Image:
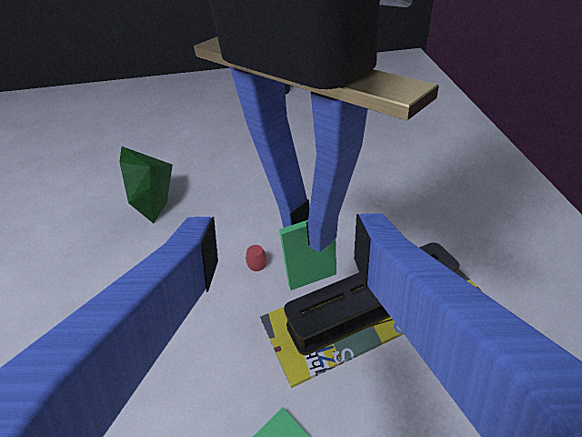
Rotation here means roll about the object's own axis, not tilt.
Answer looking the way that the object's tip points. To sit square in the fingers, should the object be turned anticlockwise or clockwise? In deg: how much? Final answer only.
anticlockwise, 26.4°
